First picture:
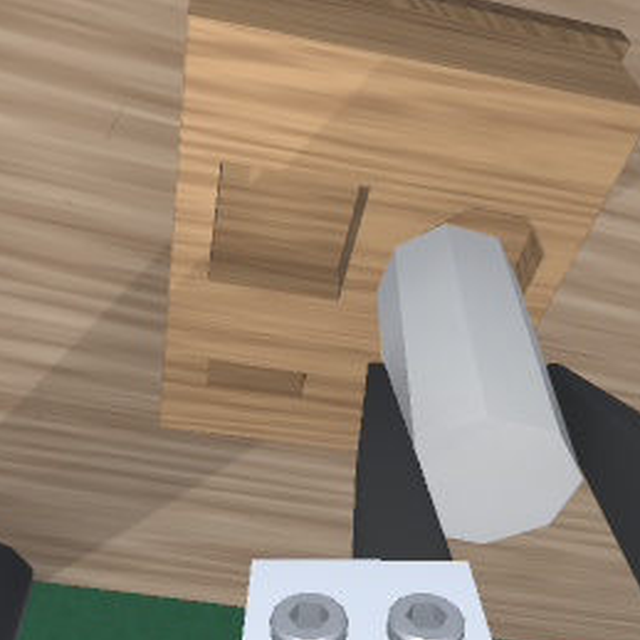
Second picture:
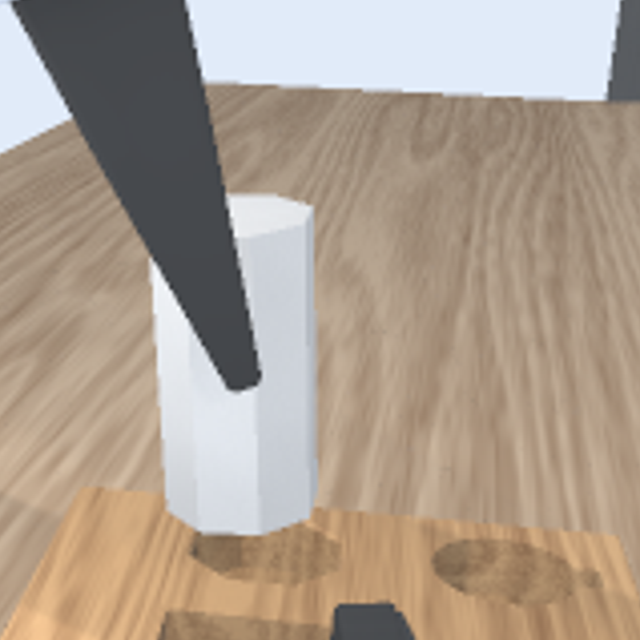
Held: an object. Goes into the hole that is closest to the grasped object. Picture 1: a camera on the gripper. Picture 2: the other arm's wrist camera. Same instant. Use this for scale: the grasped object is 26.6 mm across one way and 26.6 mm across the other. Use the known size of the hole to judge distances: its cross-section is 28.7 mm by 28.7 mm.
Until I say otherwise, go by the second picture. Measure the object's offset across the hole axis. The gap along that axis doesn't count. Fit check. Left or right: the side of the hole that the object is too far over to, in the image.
Left

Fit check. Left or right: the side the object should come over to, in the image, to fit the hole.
Right

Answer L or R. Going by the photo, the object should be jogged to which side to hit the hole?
R

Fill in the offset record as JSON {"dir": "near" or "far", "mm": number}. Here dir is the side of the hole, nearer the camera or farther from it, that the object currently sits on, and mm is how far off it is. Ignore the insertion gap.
{"dir": "near", "mm": 10}

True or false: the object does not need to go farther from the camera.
False

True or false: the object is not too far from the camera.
True

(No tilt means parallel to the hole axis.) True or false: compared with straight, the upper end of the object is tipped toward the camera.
True

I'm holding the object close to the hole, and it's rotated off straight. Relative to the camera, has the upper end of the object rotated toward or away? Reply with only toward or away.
toward

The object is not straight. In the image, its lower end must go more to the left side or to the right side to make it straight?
left

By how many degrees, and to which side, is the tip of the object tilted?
4.8° to the right

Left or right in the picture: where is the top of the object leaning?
Left
